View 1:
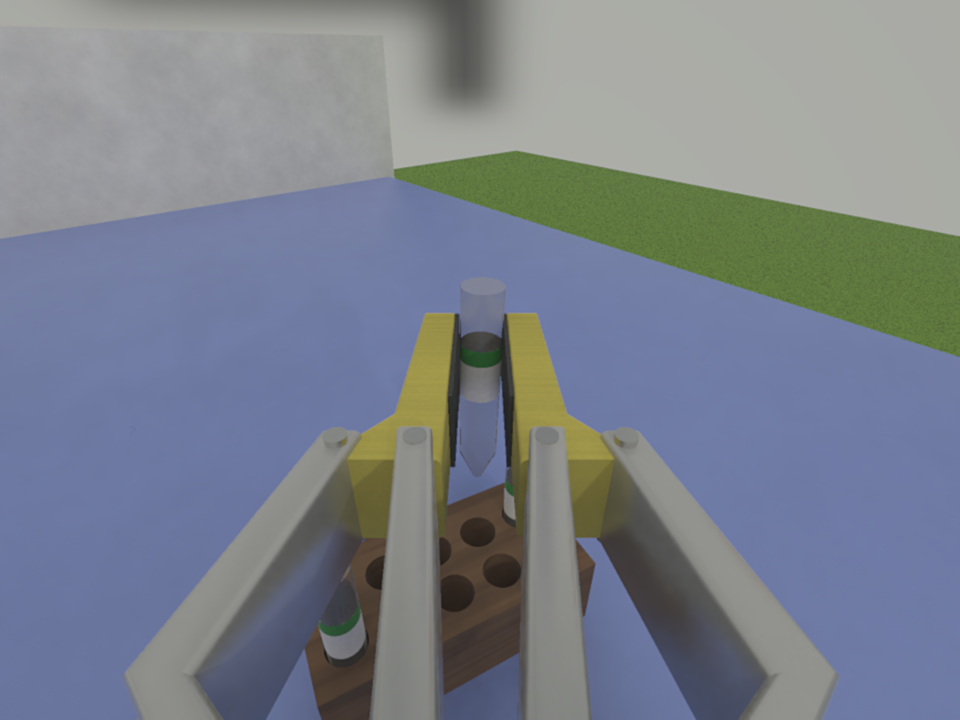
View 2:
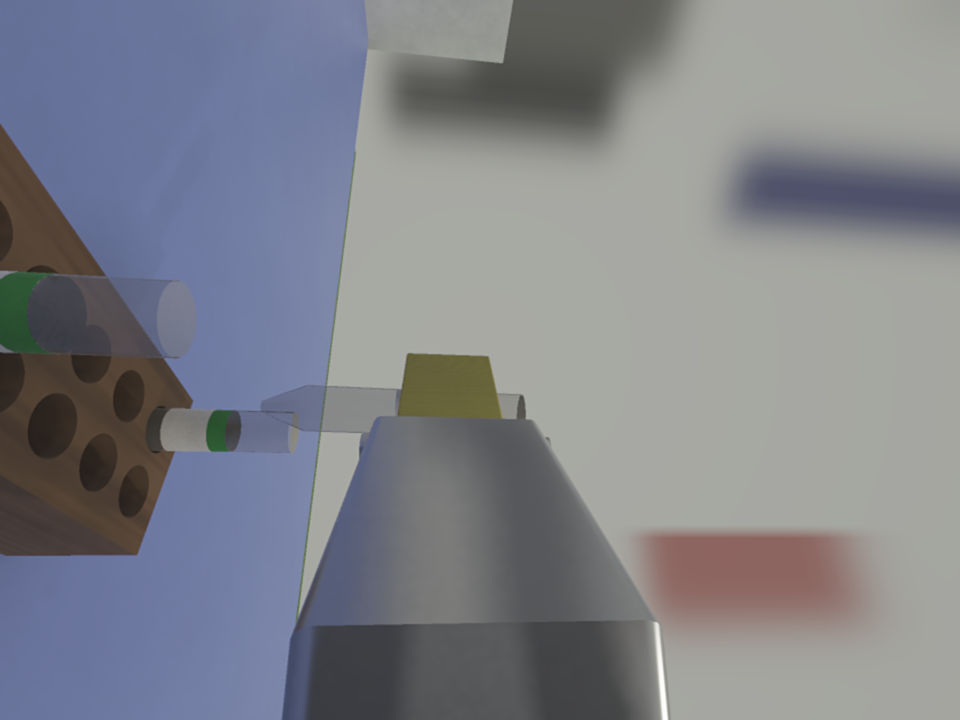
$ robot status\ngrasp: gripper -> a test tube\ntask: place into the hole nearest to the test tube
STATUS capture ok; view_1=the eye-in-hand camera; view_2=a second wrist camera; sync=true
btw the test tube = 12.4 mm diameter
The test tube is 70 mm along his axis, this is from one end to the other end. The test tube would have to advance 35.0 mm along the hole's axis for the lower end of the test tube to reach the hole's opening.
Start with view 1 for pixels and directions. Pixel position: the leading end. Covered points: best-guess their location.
(477, 473)
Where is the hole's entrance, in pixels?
(477, 531)
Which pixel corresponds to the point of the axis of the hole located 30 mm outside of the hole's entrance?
(478, 476)
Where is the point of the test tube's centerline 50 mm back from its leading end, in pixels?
(481, 348)
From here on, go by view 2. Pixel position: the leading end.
(262, 406)
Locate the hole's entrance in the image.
(129, 396)
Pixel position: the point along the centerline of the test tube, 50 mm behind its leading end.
(450, 413)
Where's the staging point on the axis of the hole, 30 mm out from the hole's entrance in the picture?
(247, 399)
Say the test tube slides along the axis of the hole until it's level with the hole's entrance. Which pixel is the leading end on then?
(121, 402)
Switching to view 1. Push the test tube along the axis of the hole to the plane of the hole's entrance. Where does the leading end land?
(476, 539)
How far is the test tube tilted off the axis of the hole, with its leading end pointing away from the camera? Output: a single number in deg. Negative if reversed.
-1
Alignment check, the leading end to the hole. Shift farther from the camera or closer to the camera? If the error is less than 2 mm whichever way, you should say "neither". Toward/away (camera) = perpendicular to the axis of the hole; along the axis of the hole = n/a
Farther
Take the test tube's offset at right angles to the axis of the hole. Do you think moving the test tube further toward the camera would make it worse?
Yes
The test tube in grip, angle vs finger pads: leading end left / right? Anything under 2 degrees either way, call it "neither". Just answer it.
neither
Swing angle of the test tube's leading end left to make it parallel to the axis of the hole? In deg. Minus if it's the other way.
-1
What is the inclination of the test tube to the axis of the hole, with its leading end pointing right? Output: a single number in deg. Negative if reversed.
-1
